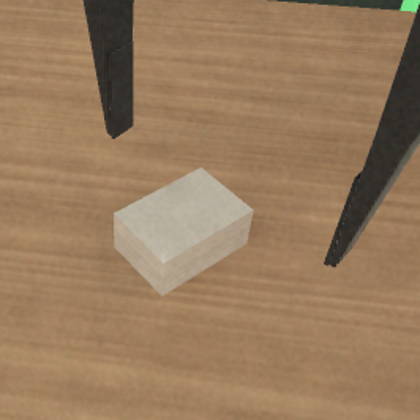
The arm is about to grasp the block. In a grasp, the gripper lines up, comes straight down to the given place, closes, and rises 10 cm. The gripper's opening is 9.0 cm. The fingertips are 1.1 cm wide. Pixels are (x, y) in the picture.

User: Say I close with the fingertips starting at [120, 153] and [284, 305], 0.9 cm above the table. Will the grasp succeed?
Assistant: Yes.
